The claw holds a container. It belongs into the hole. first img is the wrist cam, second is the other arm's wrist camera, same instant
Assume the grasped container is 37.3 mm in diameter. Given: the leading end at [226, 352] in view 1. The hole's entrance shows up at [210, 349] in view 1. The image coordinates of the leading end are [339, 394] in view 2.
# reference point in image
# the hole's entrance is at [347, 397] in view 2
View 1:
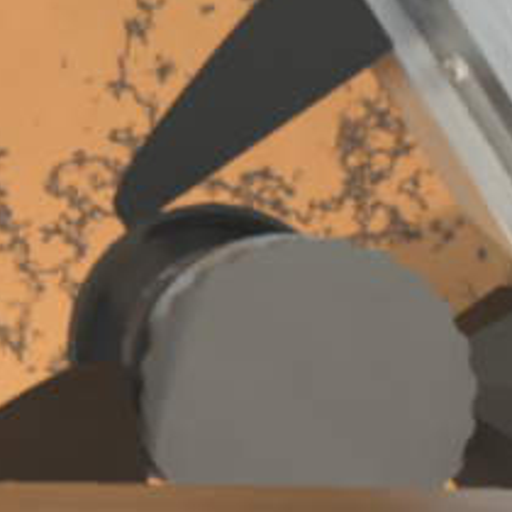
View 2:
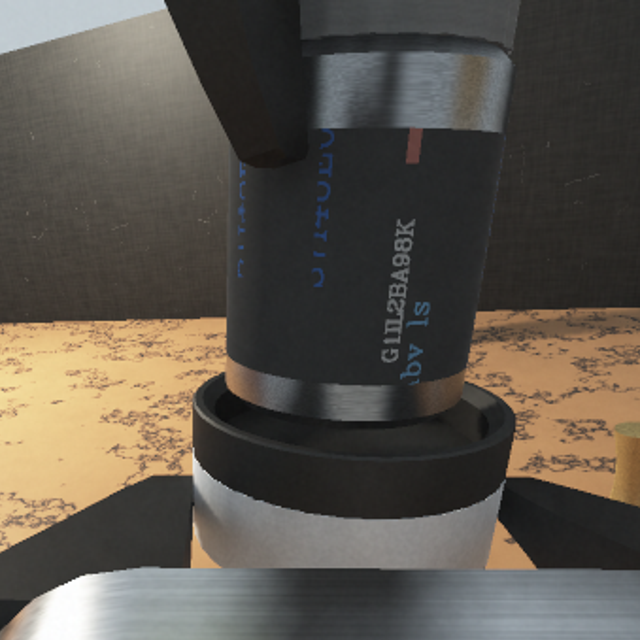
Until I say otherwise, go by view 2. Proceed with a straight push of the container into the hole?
Yes. It's lined up and straight, so slide it straight in.
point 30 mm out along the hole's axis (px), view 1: [239, 367]
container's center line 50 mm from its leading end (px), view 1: [291, 391]
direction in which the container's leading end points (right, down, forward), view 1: [0.01, -0.09, 1.00]
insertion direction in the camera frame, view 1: [0.01, -0.09, 1.00]
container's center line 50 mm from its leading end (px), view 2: [371, 32]
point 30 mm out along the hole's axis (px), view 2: [366, 204]
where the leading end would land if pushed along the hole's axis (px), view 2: [338, 400]
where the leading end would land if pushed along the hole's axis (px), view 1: [225, 351]
